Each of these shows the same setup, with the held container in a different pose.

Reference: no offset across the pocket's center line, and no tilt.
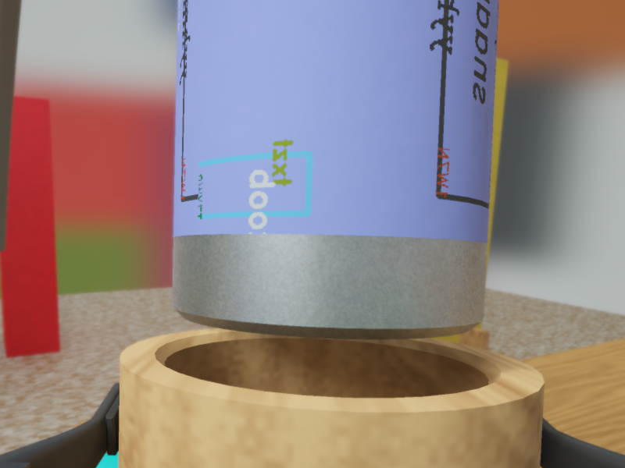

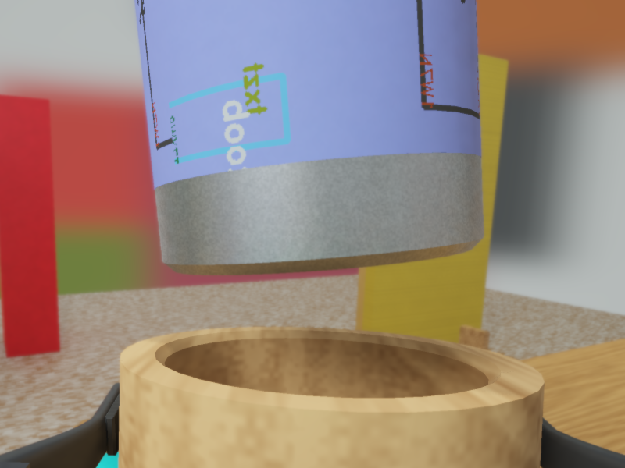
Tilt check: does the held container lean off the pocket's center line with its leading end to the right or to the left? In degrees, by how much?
right, 5.8°
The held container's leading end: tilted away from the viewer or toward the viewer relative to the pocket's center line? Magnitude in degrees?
away, 4.7°
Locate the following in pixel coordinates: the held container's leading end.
(316, 256)
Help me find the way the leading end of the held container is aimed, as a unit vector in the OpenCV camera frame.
[0.09, 0.99, 0.11]
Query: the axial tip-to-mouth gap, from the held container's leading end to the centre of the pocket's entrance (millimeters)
20.8 mm

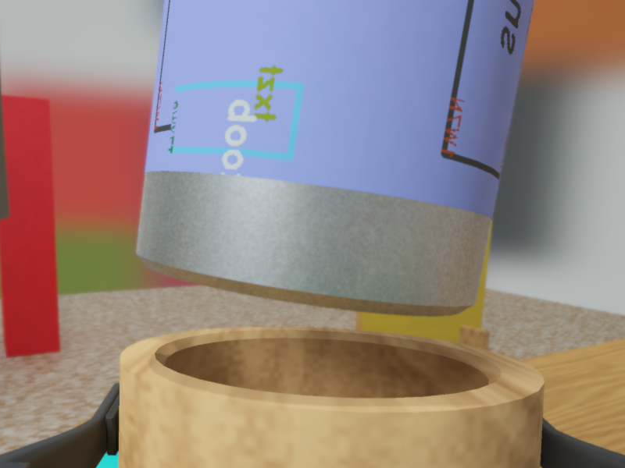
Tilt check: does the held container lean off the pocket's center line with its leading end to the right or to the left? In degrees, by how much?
left, 6.9°
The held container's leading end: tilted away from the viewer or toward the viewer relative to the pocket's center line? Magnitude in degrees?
away, 3.2°
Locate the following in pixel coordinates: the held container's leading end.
(299, 281)
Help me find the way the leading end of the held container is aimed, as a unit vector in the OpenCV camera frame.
[-0.14, 0.98, 0.11]
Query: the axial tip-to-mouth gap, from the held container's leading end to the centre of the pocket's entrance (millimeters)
15.7 mm

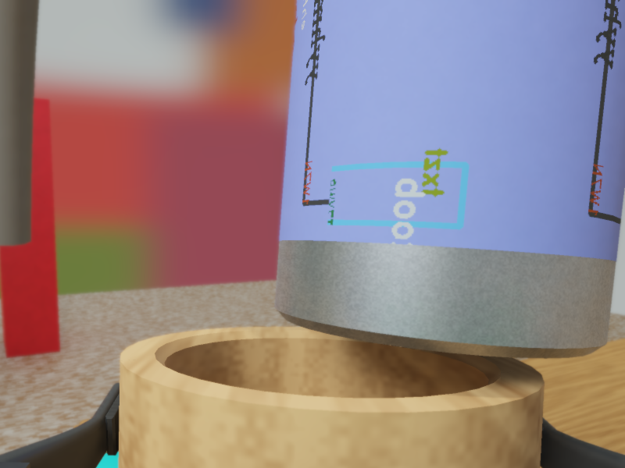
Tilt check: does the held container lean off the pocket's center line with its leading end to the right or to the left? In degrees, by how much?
left, 2.6°
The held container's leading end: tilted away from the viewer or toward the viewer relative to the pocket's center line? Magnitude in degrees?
0.0°
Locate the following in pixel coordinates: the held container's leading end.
(423, 327)
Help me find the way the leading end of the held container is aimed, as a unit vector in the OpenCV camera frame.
[-0.07, 1.00, 0.06]
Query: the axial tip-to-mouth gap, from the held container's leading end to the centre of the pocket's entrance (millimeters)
6.4 mm

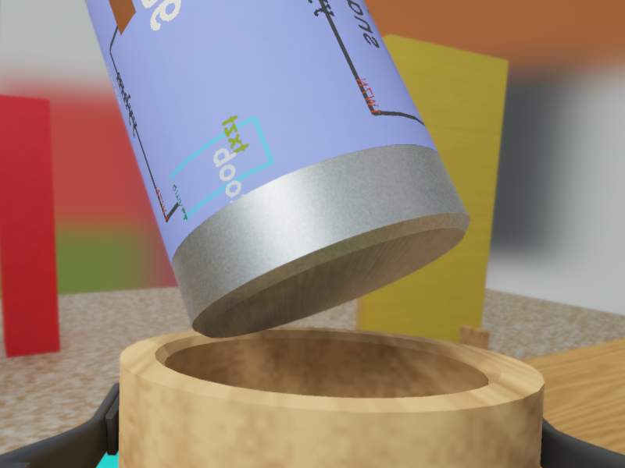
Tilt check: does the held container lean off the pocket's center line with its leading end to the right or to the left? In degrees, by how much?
right, 23.2°
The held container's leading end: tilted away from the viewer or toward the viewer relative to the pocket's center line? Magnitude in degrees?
toward, 13.4°
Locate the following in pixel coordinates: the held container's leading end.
(331, 290)
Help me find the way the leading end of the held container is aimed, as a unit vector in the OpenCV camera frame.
[0.33, 0.91, -0.23]
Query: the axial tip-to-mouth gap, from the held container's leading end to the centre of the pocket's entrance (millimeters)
13.5 mm

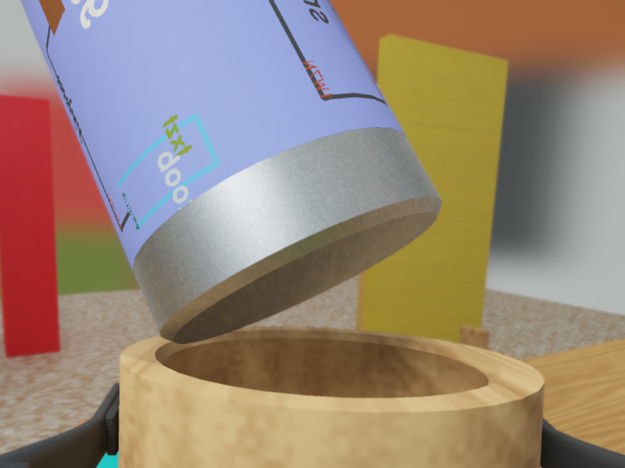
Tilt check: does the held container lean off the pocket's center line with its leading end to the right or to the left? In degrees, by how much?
right, 27.5°
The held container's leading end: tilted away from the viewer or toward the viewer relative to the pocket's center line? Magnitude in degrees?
toward, 11.2°
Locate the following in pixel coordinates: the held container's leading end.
(304, 284)
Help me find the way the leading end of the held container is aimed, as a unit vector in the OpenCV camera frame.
[0.41, 0.89, -0.19]
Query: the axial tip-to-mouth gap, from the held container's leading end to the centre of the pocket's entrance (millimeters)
14.8 mm

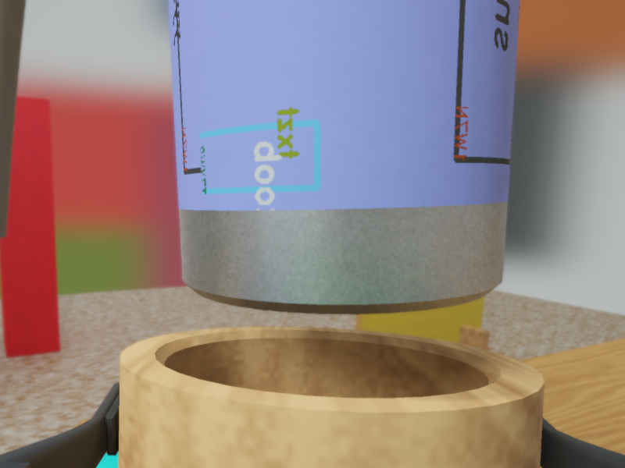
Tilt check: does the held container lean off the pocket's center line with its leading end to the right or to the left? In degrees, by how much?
right, 1.9°
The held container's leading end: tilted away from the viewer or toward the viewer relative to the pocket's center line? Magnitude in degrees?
away, 7.7°
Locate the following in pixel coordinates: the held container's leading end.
(334, 281)
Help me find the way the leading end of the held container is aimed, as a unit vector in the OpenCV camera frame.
[0.03, 0.98, 0.17]
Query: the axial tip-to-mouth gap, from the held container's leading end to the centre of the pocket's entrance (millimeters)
15.8 mm

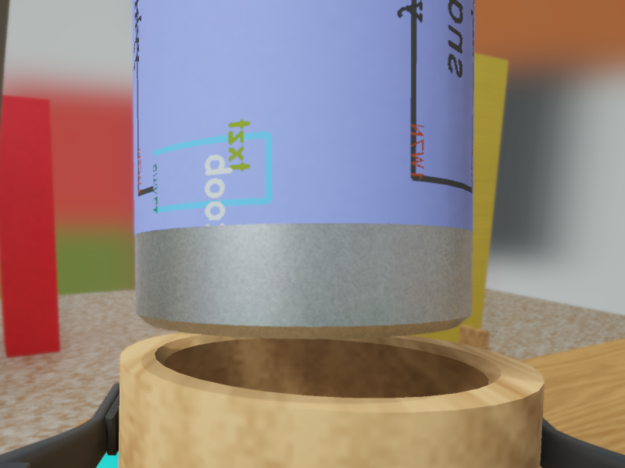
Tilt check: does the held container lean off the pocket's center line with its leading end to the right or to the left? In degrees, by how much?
right, 1.8°
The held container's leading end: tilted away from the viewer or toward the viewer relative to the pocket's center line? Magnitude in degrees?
toward, 0.8°
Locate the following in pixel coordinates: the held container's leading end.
(298, 317)
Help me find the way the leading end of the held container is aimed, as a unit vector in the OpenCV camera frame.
[0.00, 1.00, 0.03]
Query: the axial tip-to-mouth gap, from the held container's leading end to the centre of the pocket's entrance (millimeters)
8.4 mm
